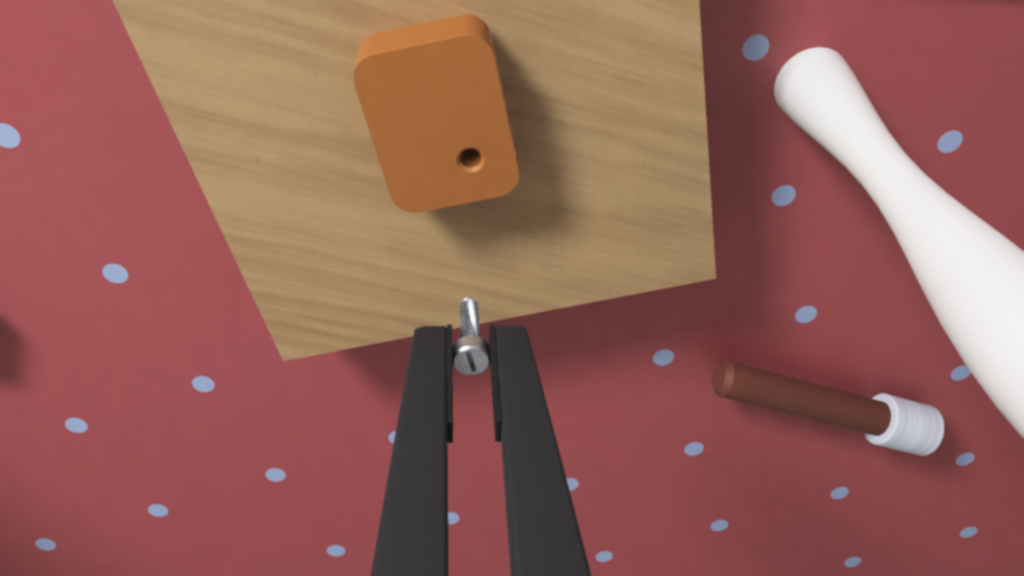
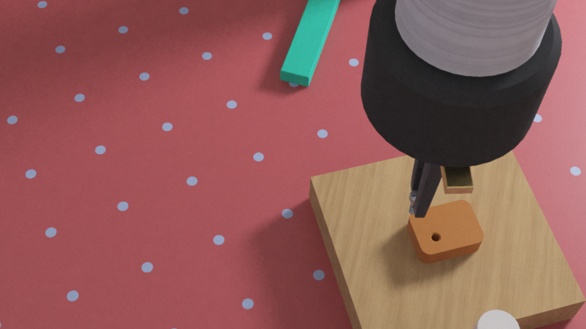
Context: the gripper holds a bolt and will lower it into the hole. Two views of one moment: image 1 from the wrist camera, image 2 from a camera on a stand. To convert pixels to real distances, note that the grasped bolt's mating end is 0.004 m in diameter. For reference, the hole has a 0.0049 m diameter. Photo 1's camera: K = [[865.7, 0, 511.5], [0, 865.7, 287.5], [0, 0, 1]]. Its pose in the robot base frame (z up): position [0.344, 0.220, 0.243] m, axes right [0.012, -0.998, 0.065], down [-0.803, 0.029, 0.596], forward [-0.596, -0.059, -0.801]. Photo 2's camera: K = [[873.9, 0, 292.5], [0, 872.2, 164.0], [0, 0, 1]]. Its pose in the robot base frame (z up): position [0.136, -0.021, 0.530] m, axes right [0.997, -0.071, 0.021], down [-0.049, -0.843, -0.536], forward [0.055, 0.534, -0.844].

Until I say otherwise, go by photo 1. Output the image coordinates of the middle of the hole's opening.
(470, 159)
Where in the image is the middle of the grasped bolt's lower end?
(468, 304)
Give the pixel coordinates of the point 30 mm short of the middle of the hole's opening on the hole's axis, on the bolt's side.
(474, 230)
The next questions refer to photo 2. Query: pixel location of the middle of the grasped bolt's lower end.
(412, 211)
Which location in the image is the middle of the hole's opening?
(435, 237)
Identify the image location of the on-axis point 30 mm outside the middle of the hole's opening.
(443, 212)
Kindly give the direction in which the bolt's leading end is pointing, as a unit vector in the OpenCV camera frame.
[-0.02, 0.54, 0.84]
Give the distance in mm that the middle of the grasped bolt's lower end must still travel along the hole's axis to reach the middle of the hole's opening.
31 mm
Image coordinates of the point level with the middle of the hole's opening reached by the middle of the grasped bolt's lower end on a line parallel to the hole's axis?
(405, 236)
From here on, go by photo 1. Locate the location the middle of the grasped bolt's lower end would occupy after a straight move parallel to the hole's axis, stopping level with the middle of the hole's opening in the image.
(465, 227)
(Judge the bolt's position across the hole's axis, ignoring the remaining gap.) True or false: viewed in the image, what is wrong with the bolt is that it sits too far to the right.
False
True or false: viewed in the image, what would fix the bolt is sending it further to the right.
True
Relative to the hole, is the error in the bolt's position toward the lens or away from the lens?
Away from the lens
